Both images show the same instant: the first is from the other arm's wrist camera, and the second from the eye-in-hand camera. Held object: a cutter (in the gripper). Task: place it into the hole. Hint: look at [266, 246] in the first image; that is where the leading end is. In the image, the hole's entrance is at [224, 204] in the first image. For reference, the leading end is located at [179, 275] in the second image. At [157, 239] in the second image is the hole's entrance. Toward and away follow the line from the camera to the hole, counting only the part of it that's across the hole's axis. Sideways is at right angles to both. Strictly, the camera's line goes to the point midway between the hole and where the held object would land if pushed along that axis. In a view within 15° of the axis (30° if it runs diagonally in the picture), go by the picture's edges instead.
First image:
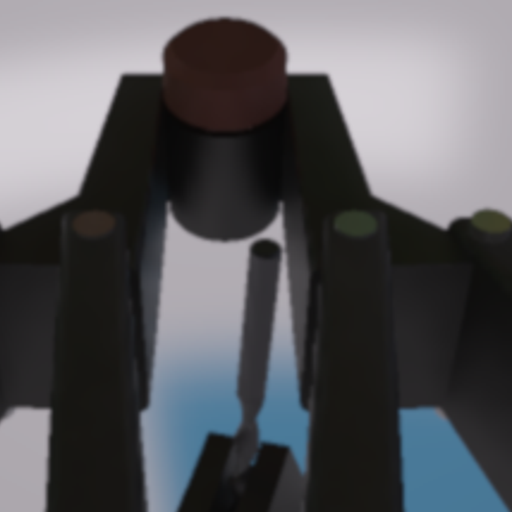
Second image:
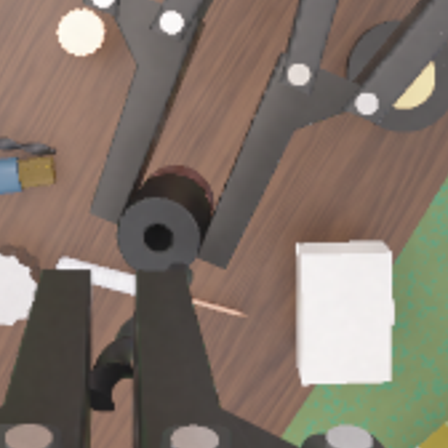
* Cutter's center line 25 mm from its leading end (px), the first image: [255, 350]
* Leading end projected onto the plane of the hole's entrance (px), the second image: [186, 257]
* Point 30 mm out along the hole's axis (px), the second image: [132, 289]
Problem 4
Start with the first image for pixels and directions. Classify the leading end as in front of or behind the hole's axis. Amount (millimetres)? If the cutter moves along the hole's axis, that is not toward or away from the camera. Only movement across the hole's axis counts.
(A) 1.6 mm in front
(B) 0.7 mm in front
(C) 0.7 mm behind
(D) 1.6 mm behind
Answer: D
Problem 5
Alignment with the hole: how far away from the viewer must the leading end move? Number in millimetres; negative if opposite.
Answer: -1.6
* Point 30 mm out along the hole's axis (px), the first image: [224, 321]
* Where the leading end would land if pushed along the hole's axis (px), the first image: [268, 198]
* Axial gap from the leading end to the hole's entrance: 11.2 mm
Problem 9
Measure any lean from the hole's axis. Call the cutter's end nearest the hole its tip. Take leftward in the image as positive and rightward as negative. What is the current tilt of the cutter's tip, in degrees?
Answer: -3°
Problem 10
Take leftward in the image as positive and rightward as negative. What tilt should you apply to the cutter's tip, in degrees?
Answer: 3°
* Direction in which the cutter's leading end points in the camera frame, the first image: [0.05, -0.88, -0.47]
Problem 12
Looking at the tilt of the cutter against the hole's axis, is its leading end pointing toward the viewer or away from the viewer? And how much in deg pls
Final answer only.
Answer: Away, 8°
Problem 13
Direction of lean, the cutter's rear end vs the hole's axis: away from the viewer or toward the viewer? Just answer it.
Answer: Toward
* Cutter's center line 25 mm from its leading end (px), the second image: [160, 302]
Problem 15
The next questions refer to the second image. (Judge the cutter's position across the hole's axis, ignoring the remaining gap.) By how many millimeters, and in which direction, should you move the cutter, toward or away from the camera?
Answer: 1.2 mm toward the camera
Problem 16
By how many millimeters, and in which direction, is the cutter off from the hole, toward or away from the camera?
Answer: 1.2 mm away from the camera
